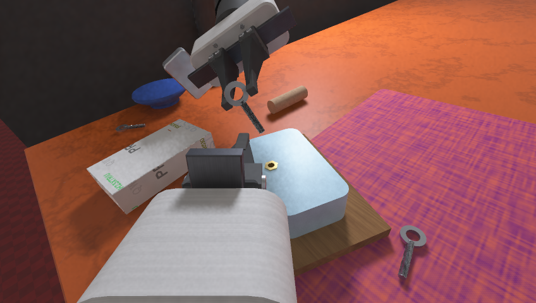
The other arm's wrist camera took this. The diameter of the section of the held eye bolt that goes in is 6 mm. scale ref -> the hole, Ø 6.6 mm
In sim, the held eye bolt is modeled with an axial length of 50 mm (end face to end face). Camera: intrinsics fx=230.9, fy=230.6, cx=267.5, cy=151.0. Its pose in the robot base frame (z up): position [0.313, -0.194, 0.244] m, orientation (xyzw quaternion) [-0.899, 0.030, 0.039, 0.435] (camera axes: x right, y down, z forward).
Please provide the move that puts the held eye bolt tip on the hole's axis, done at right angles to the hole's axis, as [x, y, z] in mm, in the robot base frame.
[4.7, -4.5, 0.0]
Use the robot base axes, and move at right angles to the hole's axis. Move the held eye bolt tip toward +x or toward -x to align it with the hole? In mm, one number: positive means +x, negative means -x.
4.7
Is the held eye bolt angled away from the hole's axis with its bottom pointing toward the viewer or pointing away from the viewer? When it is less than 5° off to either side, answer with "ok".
Toward
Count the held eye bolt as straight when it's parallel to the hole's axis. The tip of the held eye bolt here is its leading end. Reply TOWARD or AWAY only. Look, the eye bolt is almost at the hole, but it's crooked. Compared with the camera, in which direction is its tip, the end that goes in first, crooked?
TOWARD
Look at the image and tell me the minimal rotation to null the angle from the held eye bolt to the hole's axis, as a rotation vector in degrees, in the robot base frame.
[8, 26, 0]
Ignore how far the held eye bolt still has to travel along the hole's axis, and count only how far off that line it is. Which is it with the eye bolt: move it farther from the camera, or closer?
Move it closer to the camera, 4.8 mm.
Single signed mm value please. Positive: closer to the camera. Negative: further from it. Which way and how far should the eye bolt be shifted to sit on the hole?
4.8
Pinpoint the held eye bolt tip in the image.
[262, 131]
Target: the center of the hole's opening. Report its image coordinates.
[271, 165]
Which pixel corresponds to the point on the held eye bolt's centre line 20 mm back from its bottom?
[249, 113]
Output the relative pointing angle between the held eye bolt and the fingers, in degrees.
71.5°
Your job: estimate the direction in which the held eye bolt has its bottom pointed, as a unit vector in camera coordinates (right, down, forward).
[0.52, 0.75, 0.42]
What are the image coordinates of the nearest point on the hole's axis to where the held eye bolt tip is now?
[267, 134]
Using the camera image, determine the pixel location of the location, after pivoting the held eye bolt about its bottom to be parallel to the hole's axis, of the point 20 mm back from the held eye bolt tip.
[259, 111]
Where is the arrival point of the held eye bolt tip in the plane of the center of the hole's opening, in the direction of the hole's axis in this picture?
[266, 162]
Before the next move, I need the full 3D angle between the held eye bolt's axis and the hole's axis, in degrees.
26.8°
